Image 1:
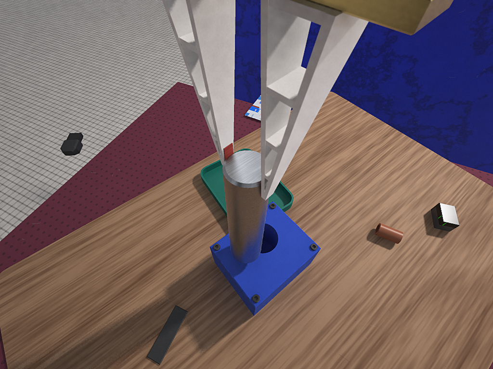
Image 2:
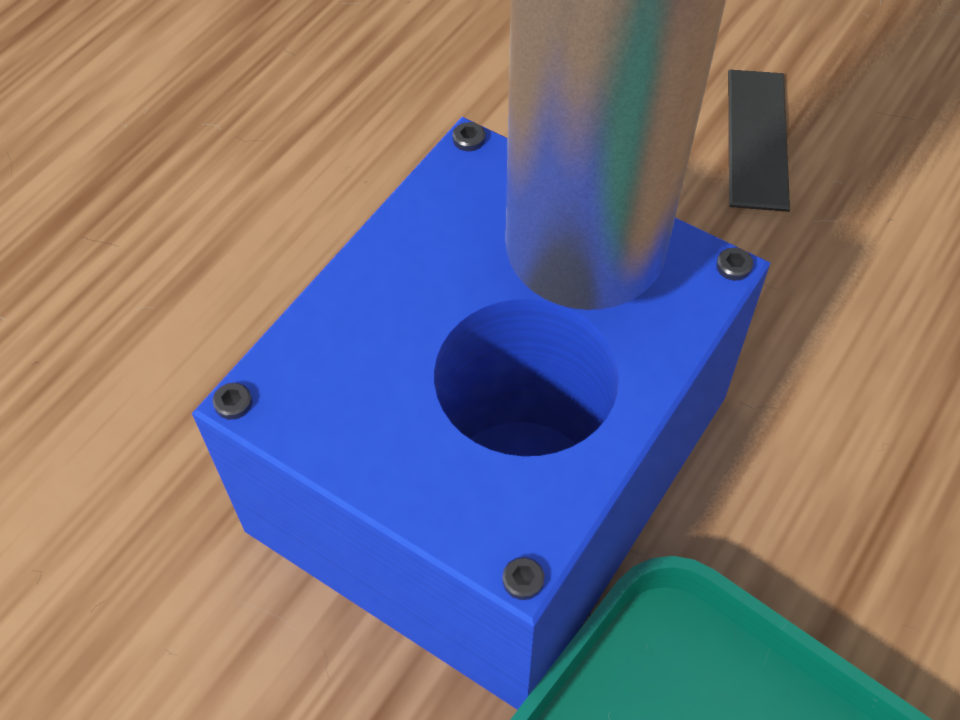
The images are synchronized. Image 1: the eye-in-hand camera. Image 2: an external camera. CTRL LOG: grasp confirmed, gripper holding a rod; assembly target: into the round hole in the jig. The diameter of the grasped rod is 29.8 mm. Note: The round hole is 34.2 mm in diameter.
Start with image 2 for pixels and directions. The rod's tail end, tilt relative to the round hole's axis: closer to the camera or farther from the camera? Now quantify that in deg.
3° closer
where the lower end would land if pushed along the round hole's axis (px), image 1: (245, 252)
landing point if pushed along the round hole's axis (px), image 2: (581, 282)
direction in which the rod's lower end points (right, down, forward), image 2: [0.01, 0.50, 0.87]
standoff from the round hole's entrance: 10.9 mm
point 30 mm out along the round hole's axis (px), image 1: (263, 225)
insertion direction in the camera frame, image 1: [0.00, 0.58, 0.82]
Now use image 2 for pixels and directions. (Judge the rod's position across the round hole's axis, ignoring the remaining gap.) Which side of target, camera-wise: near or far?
Far.
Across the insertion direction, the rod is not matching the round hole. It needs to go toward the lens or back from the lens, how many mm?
Toward the lens, 22.1 mm.
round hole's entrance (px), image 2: (526, 374)
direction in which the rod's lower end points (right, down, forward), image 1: [-0.01, 0.61, 0.79]
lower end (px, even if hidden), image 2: (585, 247)
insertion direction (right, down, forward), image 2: [0.01, 0.54, 0.84]
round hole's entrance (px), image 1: (262, 237)
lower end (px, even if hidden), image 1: (245, 249)
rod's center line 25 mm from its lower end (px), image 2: (596, 160)
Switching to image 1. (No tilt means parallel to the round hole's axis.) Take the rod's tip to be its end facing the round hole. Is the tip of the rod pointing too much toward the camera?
Yes
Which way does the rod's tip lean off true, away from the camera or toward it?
Toward
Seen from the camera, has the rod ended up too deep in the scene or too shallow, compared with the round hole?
Too shallow
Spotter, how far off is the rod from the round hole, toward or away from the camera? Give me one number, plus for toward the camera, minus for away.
+18.0 mm
